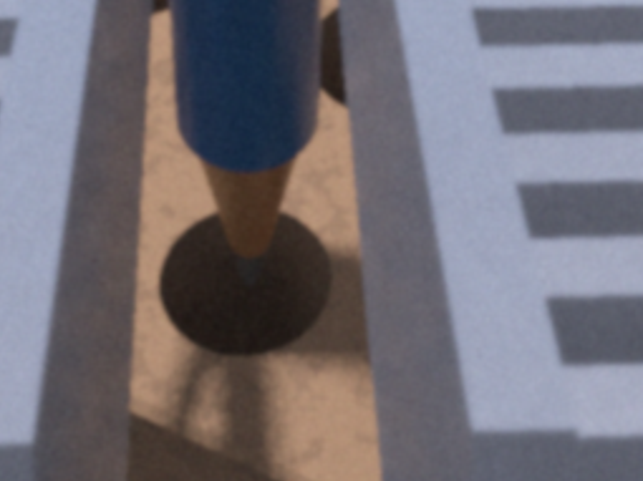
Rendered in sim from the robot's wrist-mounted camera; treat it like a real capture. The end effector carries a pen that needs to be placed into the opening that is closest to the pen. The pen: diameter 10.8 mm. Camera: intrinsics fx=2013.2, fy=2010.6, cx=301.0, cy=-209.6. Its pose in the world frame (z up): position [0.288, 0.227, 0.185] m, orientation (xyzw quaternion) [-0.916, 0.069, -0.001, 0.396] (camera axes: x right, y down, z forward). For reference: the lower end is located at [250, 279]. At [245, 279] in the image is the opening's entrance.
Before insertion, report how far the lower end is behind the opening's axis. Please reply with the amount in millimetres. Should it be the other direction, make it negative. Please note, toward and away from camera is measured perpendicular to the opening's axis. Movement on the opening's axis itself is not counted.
-1.5
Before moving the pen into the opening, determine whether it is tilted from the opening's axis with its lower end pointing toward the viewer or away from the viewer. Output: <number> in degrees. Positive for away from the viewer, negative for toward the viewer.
0.7
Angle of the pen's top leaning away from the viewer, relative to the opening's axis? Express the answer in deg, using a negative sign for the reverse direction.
-0.7
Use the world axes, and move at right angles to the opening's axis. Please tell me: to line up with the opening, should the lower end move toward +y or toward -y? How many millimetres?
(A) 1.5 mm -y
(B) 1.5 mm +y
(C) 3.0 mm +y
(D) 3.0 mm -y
B
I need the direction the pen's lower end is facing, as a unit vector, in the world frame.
[-0.06, 0.01, -1.00]
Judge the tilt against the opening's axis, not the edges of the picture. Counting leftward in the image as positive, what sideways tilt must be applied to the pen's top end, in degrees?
3.4°
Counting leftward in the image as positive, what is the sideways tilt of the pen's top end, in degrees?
-3.4°
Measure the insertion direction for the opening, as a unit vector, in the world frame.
[0.00, 0.00, -1.00]
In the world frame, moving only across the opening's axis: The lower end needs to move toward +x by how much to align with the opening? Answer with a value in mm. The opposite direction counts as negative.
-0.4
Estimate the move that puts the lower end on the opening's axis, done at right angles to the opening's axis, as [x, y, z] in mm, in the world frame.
[-0.4, 1.5, 0.0]
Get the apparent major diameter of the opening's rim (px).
174 px
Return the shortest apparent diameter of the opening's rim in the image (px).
149 px
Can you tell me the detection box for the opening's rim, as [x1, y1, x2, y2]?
[159, 206, 332, 356]
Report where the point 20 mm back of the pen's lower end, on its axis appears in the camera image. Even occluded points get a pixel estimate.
[247, 133]
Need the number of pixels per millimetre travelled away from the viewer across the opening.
10.2
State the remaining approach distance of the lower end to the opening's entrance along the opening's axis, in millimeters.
2.1 mm
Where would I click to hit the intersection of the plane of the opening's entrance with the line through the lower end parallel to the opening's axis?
[252, 293]
